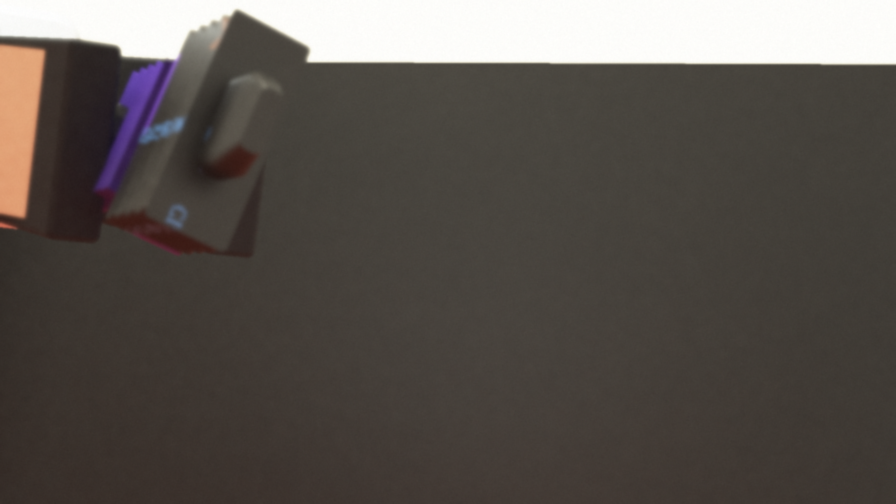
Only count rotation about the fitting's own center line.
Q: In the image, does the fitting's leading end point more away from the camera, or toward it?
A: toward

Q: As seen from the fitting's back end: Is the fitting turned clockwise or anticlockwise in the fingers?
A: anticlockwise
